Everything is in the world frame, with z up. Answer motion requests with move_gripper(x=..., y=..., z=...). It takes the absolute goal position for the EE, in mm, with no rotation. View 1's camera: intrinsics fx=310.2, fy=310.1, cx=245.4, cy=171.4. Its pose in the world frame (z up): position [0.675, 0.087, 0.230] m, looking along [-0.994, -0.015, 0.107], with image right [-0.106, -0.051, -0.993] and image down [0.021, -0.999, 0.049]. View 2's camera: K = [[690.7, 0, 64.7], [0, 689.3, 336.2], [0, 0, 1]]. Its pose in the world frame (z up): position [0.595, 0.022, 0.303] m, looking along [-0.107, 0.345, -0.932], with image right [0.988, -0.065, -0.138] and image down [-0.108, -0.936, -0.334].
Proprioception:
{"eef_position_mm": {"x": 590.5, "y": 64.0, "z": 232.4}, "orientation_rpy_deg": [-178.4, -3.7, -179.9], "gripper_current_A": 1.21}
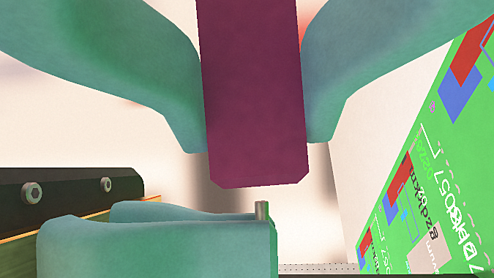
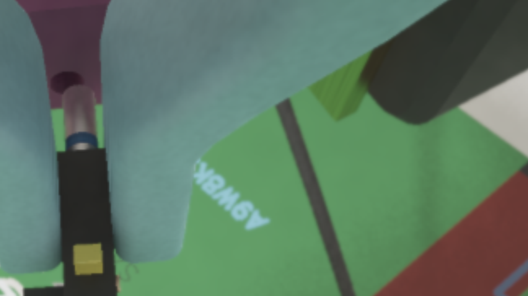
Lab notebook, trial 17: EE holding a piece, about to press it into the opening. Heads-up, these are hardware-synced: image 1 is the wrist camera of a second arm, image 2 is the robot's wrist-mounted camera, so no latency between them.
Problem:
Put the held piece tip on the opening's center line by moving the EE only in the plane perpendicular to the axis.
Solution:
move_gripper(x=588.9, y=64.1, z=228.8)
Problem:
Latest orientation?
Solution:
[-178.4, -3.7, -179.9]
